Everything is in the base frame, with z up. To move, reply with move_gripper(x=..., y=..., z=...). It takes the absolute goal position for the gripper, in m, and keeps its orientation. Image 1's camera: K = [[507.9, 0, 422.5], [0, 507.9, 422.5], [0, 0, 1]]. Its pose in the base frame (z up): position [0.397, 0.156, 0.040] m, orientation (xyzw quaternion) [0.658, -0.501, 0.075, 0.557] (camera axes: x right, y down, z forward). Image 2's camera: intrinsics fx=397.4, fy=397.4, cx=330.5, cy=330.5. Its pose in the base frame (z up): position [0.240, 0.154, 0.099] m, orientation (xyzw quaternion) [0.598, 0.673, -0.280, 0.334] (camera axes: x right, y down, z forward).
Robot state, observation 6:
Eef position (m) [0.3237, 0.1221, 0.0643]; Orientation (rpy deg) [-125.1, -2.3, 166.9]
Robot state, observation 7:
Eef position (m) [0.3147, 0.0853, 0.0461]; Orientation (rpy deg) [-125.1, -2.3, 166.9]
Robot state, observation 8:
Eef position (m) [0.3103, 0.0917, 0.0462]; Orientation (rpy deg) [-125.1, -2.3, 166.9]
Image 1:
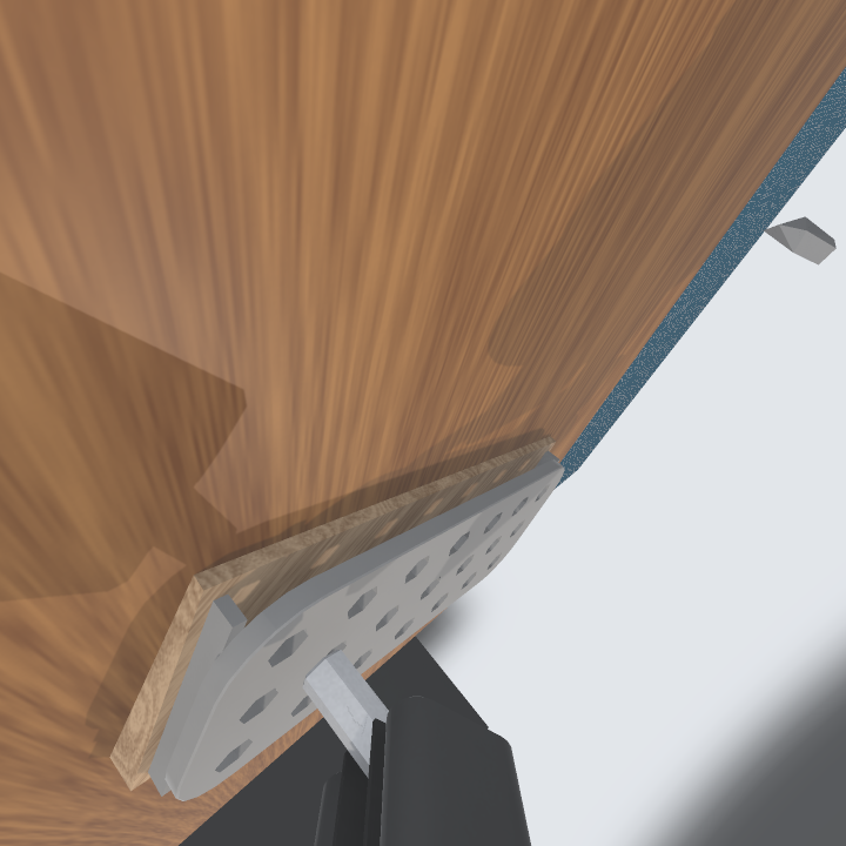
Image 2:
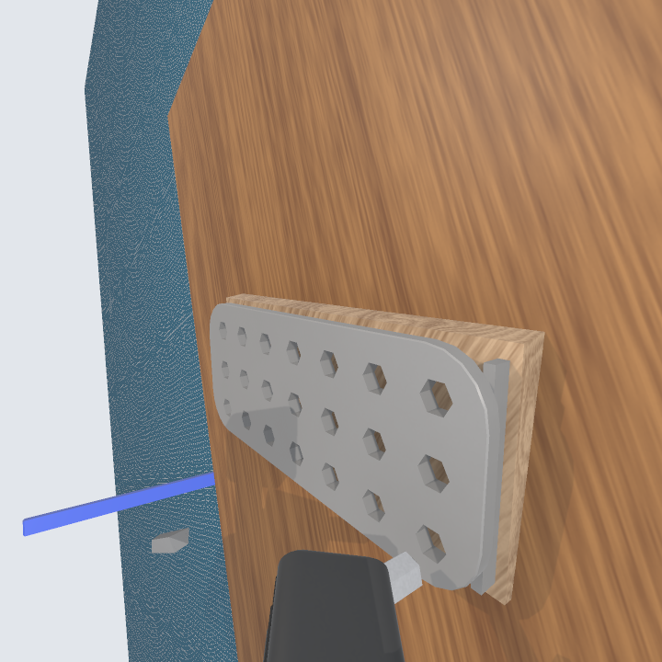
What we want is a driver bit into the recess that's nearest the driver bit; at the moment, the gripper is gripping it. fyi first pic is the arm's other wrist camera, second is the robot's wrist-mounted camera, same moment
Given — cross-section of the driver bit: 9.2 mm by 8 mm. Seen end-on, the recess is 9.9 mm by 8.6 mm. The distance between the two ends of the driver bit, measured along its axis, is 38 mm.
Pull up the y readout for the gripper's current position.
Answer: 0.0917 m

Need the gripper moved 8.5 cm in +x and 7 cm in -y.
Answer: move_gripper(x=0.3953, y=0.0217, z=0.0462)

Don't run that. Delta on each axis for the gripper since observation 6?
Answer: [-0.0134, -0.0304, -0.0181]
